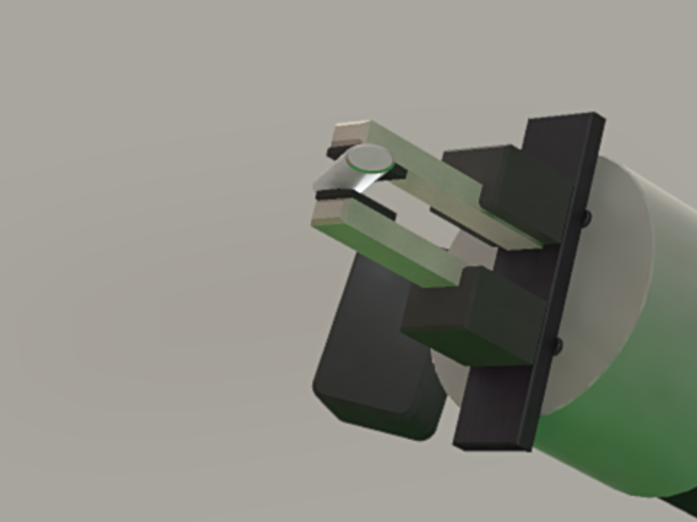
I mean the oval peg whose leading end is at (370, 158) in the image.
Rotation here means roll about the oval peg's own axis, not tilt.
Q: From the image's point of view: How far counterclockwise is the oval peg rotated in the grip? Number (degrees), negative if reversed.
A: +10.1
